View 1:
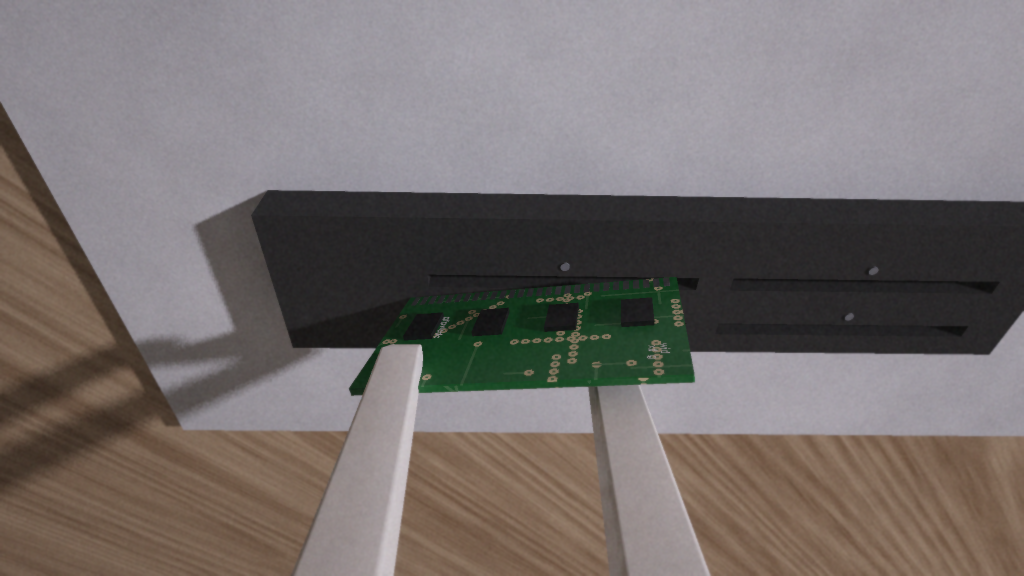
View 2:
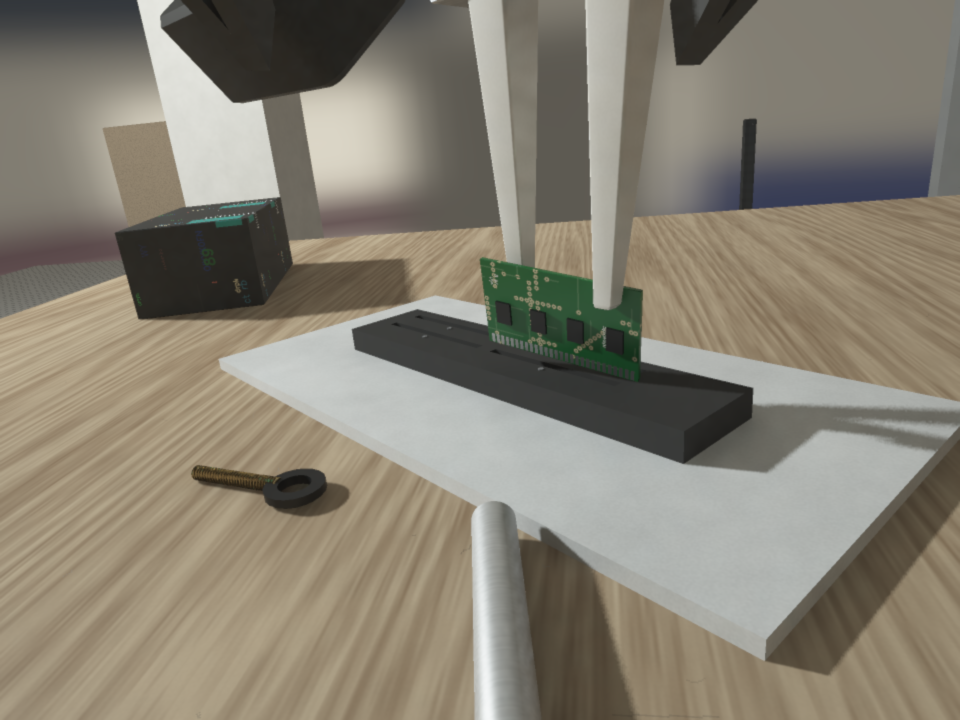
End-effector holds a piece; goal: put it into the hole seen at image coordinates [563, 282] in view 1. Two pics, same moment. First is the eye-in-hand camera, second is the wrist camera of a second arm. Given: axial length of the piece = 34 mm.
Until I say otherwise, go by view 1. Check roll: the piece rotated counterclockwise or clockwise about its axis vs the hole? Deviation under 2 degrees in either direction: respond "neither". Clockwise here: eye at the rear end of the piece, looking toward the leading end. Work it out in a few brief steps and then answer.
Across its leading end, its midline runs from (415, 300) to (672, 280)
Matched to the hole, that would run from (411, 276) to (670, 305)
So it's rolled about 12° counterclockwise
=> Counterclockwise
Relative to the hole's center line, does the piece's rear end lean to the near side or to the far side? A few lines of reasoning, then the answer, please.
Leading end at (537, 290)
30 mm back along its center line: (513, 373)
If it were straight, that would be at (543, 400)
The difference has a component of 24.8 px to the near side
At about 3.87 px/mm, that's 24.8 / 3.87 = 6.4 mm
Its rear end leans asin(6.4 / 30) = 12° that way, so its leading end points to the far side
=> Near side
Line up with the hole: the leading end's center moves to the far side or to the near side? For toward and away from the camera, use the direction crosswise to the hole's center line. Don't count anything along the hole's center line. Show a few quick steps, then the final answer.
View 1: leading end at (537, 290), hole at (563, 282)
View 2: leading end at (560, 359), hole at (549, 365)
Let g be the gap along the axis, d the offset away from view 1's camera, and s the offset to the right in view 1
s ≈ -5.9 mm
In view 1 it looks 1.1 mm out along the axis: 0.63 g + 0.77 d + 0.03 s = 1.1
In view 2 it looks 2.1 mm out along the axis: 0.94 g + 0.28 d + 0.21 s = 2.1
Solving: g = 4.0 mm, d = -1.6 mm
=> Far side
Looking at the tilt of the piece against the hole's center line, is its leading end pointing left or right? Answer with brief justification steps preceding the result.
Leading end at (537, 290)
30 mm back along its center line: (513, 373)
If it were straight, that would be at (543, 400)
The difference has a component of 26.2 px left
At about 5.81 px/mm, that's 26.2 / 5.81 = 4.5 mm
Its rear end leans asin(4.5 / 30) = 9° that way, so its leading end points right
=> Right
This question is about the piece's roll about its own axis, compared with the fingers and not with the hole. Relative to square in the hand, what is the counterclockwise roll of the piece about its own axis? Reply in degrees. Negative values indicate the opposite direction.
11
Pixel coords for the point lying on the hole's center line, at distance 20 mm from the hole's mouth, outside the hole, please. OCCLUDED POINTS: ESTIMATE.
(570, 347)
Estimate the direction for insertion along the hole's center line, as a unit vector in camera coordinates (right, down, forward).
[-0.01, -0.63, 0.78]
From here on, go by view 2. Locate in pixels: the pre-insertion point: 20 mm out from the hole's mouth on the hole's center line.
(546, 311)
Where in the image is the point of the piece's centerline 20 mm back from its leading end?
(557, 309)
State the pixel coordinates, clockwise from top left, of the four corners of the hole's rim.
(489, 351), (495, 349), (621, 382), (614, 386)
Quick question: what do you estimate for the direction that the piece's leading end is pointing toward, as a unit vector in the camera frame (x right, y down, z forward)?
[0.12, 0.81, 0.57]
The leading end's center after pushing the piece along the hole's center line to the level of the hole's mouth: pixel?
(560, 370)
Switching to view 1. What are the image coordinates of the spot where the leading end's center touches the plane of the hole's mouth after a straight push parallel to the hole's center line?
(536, 279)
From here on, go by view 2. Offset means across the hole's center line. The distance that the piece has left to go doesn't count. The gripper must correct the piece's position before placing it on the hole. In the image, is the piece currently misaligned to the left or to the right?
To the right
